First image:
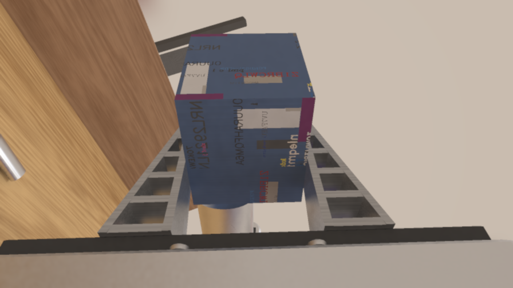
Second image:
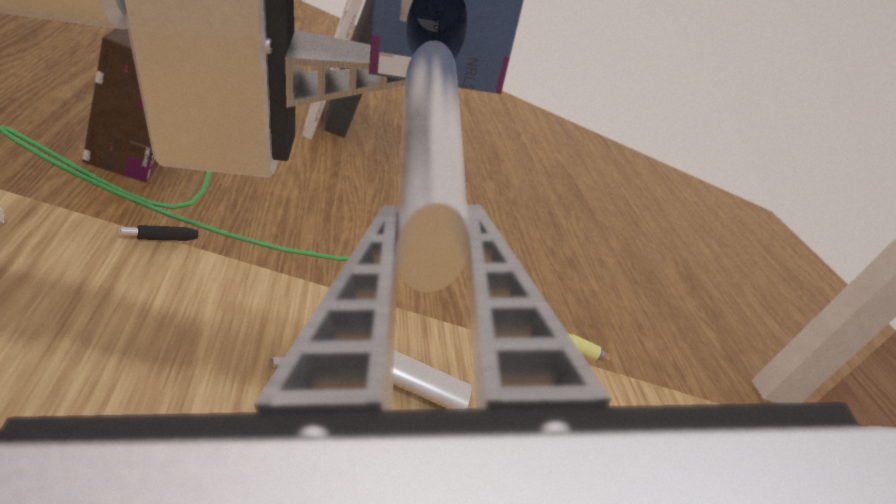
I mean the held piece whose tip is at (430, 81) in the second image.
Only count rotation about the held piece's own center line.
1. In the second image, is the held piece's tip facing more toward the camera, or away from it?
away
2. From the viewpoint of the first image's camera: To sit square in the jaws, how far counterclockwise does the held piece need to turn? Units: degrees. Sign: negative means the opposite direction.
-7
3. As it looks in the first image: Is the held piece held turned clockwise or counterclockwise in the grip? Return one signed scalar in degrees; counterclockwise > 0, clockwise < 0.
7
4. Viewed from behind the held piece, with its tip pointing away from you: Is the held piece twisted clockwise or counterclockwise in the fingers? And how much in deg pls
clockwise, 7°
